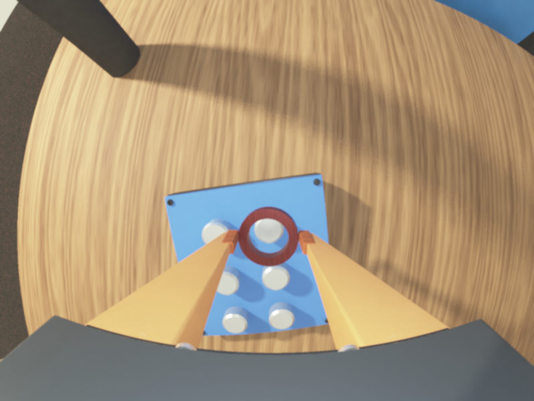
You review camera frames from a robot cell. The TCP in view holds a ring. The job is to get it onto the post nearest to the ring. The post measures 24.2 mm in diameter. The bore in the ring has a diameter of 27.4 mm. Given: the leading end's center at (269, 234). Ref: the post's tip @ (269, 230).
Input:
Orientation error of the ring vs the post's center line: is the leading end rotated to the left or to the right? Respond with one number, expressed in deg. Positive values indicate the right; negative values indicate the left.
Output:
4

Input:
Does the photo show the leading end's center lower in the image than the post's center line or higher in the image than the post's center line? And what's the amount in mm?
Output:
4.3 mm higher

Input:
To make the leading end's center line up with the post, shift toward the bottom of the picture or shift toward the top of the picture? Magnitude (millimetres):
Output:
4.3 mm down
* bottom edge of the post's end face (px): (269, 241)
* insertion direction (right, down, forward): [0.01, -0.12, 0.99]
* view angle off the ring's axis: 18 deg
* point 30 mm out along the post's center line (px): (269, 241)
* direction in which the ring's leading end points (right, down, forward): [0.09, -0.15, 0.98]

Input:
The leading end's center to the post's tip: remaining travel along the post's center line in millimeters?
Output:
Can't tell exactly when looking along the axis: probably 15 to 36 mm. A side view would help.
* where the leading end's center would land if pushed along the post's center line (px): (269, 224)
